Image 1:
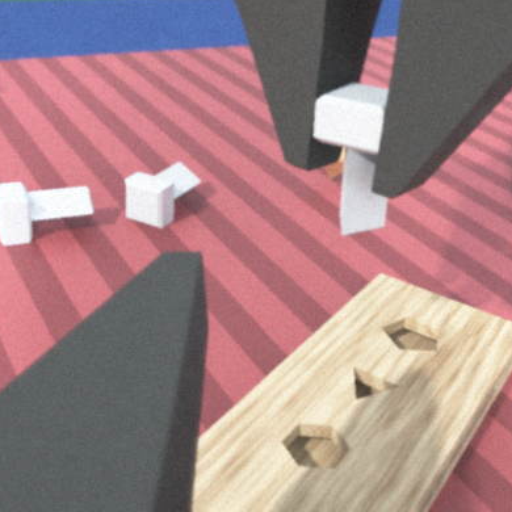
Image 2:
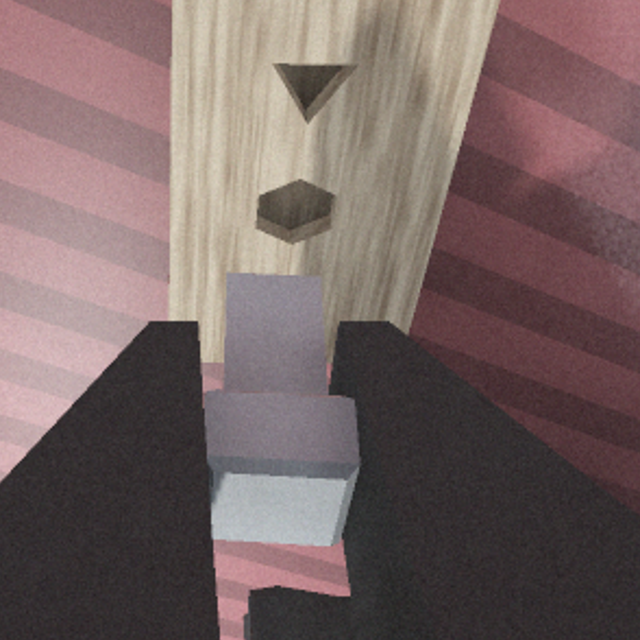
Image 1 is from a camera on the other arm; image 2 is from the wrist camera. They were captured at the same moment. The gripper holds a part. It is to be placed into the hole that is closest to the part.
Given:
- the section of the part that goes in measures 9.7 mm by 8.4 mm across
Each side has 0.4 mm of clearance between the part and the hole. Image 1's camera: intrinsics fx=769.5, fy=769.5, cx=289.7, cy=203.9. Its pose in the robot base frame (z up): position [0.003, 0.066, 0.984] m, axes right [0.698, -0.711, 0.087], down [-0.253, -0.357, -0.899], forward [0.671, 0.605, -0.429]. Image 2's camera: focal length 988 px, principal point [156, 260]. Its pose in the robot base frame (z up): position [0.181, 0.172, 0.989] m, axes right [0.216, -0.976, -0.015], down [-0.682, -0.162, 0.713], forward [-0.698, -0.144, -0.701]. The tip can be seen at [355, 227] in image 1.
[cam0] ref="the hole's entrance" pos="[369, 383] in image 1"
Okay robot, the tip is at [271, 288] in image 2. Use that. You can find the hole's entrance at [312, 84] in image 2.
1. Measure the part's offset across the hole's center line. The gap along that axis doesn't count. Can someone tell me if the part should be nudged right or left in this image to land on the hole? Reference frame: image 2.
It should be nudged right.
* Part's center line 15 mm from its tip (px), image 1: [361, 154]
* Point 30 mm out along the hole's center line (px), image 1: [390, 258]
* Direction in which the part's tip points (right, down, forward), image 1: [-0.04, 0.91, 0.40]
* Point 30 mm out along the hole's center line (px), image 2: [339, 249]
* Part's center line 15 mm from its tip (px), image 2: [273, 404]
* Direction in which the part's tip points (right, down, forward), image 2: [0.07, -0.71, 0.70]
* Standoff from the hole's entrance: 34.6 mm
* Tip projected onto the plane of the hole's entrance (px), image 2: [253, 93]
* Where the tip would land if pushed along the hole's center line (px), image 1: [335, 372]
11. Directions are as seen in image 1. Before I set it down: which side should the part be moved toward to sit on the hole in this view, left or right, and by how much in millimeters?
Right, 7.5 millimeters
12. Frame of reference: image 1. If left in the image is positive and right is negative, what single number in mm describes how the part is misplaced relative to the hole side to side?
+7.5 mm
